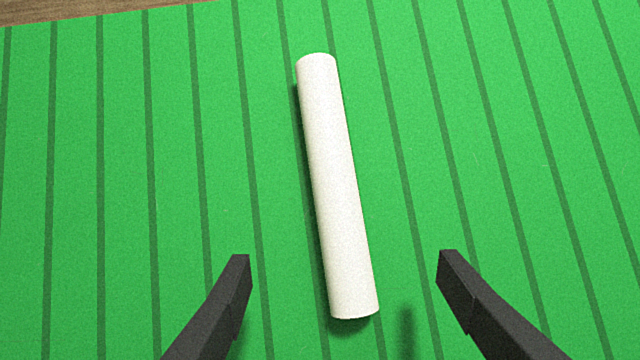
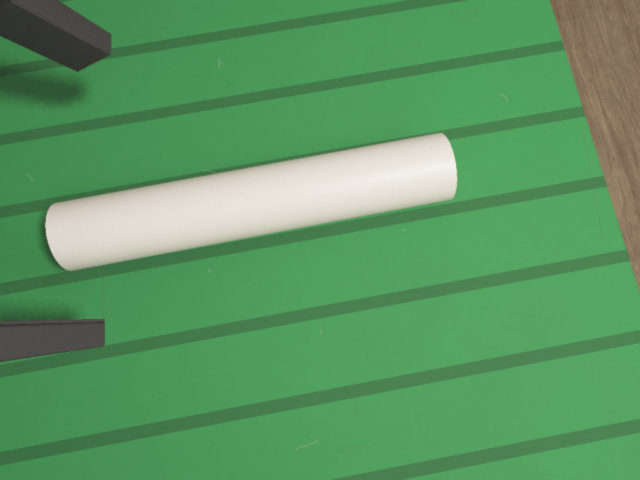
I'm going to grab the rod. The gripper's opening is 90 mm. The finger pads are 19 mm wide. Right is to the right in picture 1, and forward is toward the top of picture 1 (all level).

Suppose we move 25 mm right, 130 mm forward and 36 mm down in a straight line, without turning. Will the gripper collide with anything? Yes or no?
Yes
